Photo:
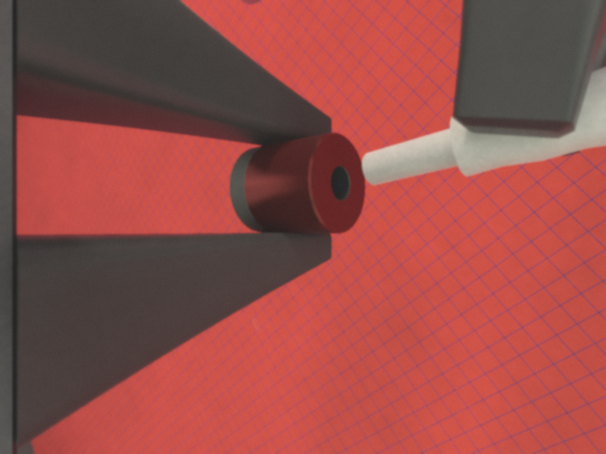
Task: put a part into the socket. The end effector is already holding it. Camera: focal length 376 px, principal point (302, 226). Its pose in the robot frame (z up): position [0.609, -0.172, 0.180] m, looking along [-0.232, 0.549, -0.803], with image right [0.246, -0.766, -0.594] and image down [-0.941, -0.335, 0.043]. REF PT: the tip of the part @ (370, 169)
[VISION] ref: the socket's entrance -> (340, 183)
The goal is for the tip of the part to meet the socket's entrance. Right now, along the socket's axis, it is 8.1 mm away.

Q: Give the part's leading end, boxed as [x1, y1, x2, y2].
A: [361, 153, 378, 185]
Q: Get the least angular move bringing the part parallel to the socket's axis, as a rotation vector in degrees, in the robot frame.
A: [1, 0, -8]
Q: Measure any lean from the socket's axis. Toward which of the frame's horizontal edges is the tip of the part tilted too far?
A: Toward the bottom edge
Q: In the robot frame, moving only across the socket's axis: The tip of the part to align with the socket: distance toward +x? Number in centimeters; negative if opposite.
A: -0.19
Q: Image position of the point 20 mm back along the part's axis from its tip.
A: (478, 140)
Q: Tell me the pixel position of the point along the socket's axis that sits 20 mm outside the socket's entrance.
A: (434, 175)
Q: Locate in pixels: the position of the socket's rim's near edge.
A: (331, 184)
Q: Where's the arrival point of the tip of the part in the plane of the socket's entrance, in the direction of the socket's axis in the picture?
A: (335, 173)
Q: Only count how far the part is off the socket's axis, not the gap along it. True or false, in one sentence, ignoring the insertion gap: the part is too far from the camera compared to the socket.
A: False, it is not too far from the camera.
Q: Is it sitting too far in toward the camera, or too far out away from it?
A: Too far in toward the camera
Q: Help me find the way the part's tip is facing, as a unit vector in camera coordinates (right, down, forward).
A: [-0.76, 0.13, 0.64]
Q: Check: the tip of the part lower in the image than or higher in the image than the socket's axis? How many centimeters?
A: 0.22 cm higher
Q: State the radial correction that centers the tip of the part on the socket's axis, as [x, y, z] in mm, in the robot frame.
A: [-1.9, -0.8, -1.8]
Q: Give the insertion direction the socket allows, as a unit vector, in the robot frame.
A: [-0.34, 0.94, -0.05]
